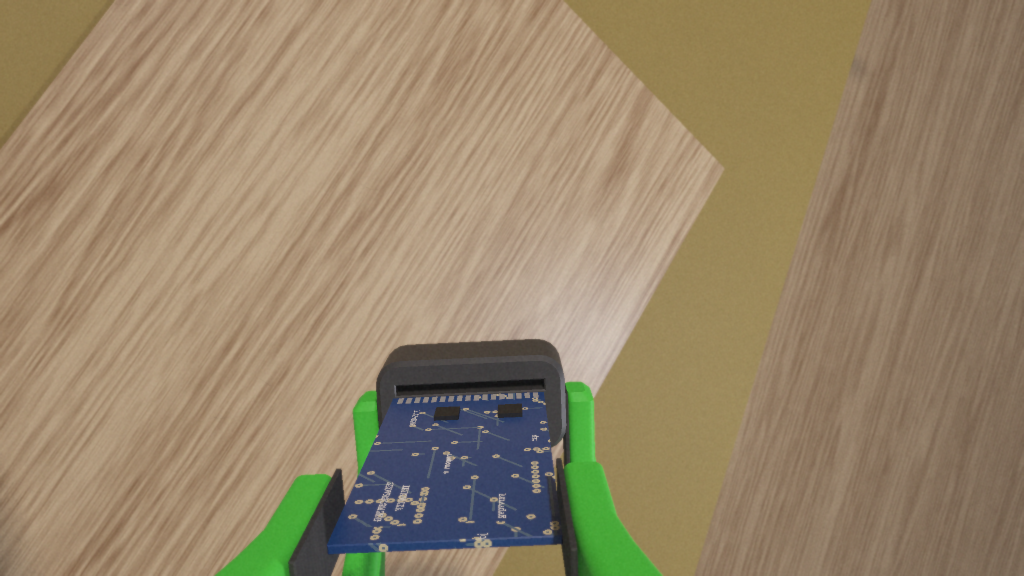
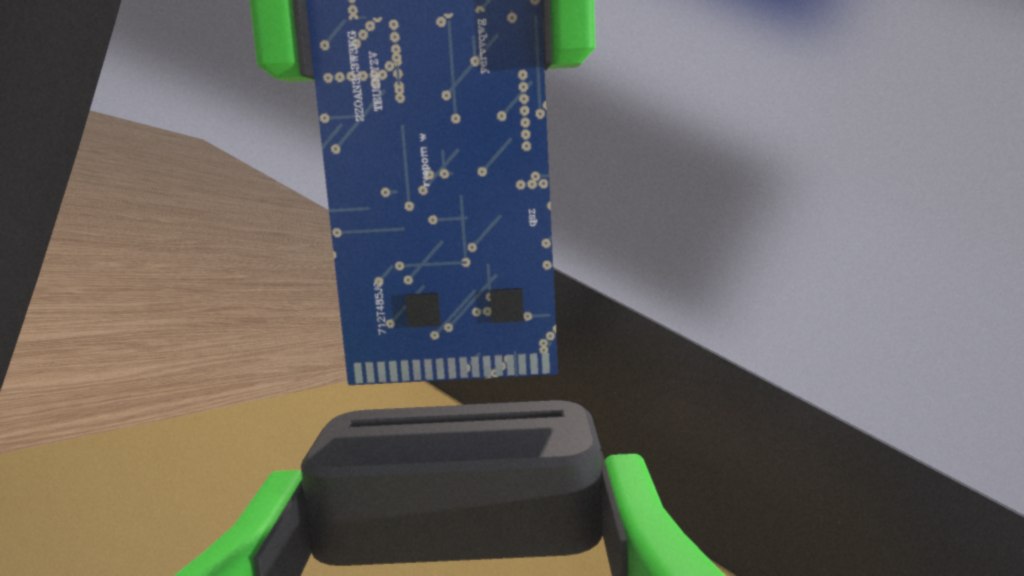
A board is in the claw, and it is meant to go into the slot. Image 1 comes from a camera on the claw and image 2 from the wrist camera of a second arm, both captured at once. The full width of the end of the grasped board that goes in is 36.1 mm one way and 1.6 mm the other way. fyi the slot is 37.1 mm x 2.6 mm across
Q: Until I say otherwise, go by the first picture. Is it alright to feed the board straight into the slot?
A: Yes. It's lined up and straight, so slide it straight in.
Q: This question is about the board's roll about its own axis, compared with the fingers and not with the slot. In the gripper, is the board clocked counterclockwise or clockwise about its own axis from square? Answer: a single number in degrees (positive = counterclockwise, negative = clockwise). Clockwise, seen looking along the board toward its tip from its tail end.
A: 0
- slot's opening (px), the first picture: [470, 387]
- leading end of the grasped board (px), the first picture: [468, 397]
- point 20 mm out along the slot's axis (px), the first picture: [465, 418]
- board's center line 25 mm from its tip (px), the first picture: [461, 440]
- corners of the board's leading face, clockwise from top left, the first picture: [393, 398], [543, 391], [543, 397], [393, 404]
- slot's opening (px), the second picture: [455, 418]
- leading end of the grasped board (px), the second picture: [453, 378]
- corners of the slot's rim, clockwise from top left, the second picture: [351, 420], [561, 410], [562, 416], [347, 426]
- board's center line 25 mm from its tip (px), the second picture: [442, 234]
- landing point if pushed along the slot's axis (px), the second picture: [455, 418]
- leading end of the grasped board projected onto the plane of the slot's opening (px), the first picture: [470, 387]
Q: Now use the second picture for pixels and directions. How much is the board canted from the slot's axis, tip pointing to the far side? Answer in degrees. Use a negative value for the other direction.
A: 0
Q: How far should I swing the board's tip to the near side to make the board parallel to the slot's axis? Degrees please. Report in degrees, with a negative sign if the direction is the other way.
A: 0
